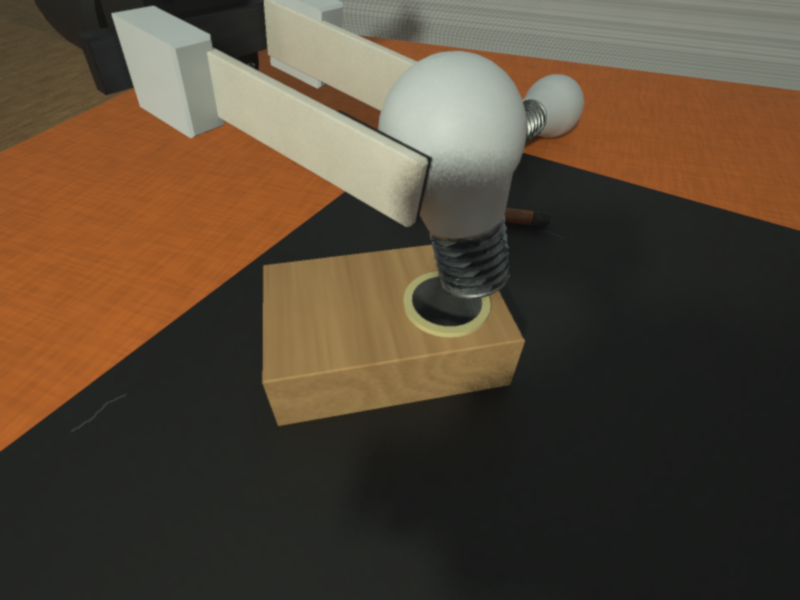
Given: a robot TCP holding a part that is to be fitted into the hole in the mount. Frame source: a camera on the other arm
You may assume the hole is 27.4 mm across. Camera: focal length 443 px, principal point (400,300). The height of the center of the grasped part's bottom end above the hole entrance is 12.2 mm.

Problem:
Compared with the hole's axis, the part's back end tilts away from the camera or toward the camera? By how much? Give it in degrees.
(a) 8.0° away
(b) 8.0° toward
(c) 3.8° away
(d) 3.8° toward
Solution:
c
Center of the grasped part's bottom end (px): (475,278)
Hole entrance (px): (446,300)
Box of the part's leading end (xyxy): [443, 259, 508, 299]
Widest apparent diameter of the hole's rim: 71 px
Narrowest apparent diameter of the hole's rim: 50 px
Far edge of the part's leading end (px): (478,259)
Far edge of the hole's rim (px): (451,276)
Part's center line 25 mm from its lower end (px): (465,219)
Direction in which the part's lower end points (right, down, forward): [0.24, 0.76, 0.61]
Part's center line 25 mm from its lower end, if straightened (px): (485,222)
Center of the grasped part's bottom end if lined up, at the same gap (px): (449,276)
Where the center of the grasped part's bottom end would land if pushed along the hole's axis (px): (471,301)
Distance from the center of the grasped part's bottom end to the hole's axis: 9 mm
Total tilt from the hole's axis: 16.0°
